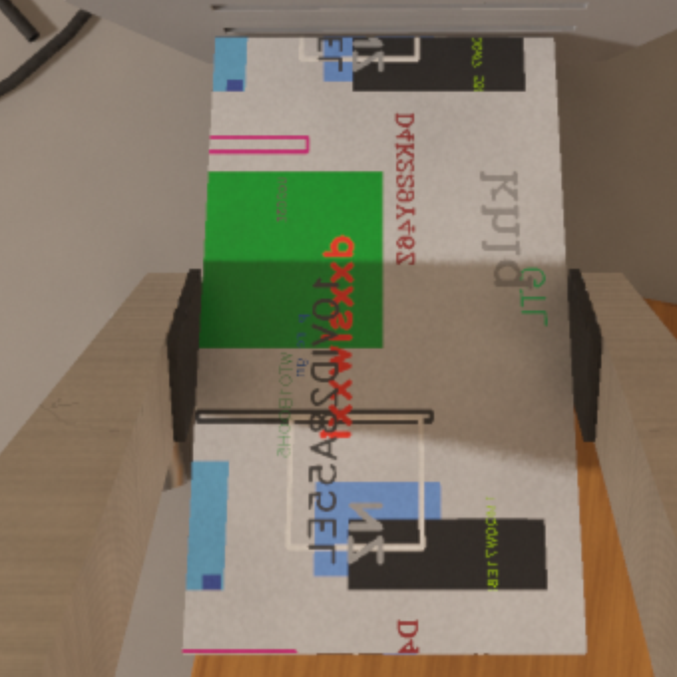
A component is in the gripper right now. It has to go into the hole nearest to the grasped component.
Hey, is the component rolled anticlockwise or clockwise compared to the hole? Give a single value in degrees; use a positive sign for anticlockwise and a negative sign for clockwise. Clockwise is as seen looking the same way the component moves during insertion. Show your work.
Across its tip, its midline runs from x=224, y=36 to x=544, y=36
Matched to the hole, that would run from x=225, y=37 to x=545, y=35
So it's rolled about 1° clockwise
So: -1

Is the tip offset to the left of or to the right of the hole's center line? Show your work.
Tip at x=384, y=36, hole at x=399, y=29
Gap along the axis ≈ 1.0 mm
Pushed straight in, it lands at x=384, y=30
Its miss has a component of 14.7 px to the left
Scale that way ≈ 6.25 px/mm
Offset = 14.7 / 6.25 = 2.4 mm
So: left

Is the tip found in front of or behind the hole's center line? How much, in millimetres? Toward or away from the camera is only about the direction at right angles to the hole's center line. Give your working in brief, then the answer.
Tip at x=384, y=36, hole at x=399, y=29
Gap along the axis ≈ 1.0 mm
Pushed straight in, it lands at x=384, y=30
Its miss has a component of 1.2 px away from the viewer
Scale that way ≈ 1.81 px/mm
Offset = 1.2 / 1.81 = 0.7 mm
So: behind, 0.7 mm
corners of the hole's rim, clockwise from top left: x=223, y=28, x=575, y=25, x=573, y=30, x=226, y=33
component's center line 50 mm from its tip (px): x=384, y=368
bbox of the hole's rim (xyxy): [223, 25, 575, 33]
